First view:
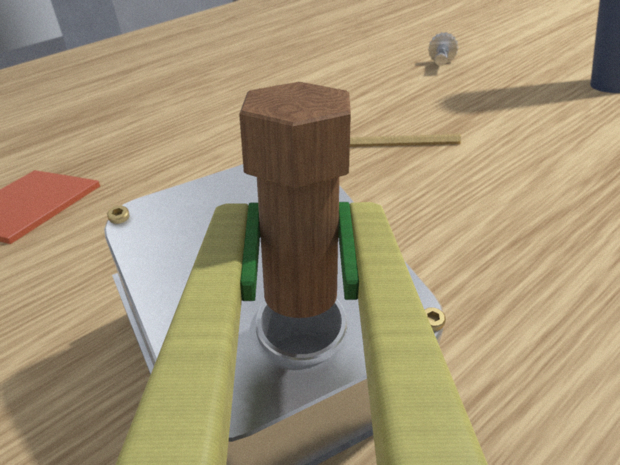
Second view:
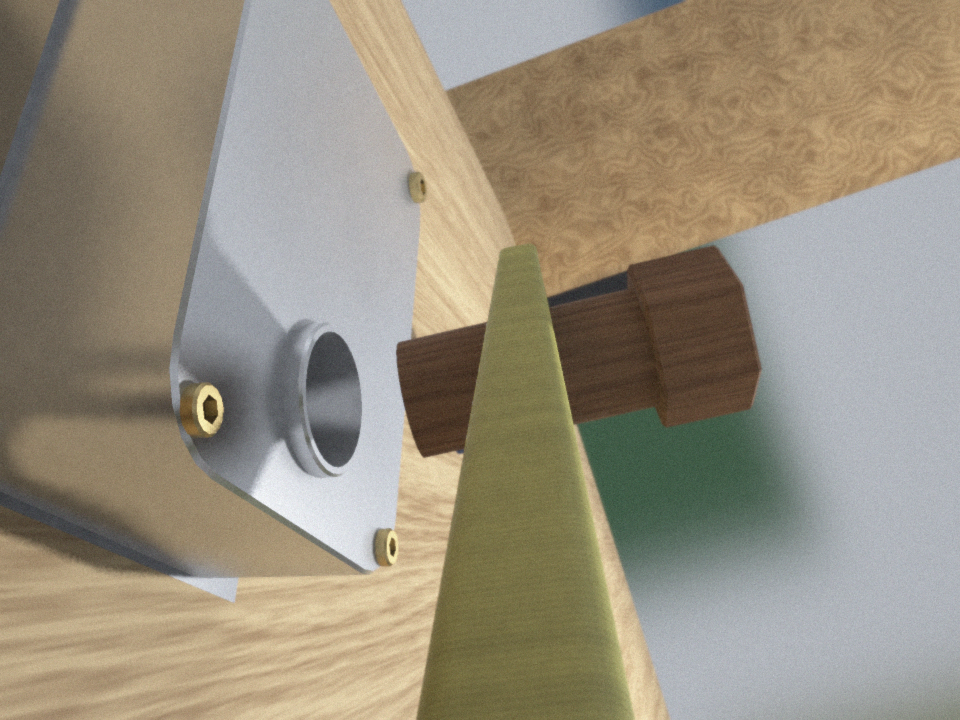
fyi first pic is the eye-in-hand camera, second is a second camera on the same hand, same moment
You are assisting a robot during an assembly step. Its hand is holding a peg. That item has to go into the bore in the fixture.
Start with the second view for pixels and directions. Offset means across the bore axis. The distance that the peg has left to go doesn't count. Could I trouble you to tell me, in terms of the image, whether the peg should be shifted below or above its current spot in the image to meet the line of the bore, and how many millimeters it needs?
Above, 0.9 mm
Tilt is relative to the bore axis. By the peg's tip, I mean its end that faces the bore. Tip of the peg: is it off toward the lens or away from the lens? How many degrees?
Toward the lens, 10°
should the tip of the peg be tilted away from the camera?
yes
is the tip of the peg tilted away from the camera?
no
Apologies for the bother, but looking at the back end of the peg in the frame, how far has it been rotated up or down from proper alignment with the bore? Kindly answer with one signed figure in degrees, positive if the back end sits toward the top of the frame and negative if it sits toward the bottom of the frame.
+9°
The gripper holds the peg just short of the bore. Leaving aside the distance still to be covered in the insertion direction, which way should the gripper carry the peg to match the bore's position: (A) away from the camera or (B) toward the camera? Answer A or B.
A
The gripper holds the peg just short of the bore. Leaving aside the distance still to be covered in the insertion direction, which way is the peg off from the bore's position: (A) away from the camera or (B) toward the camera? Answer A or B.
B
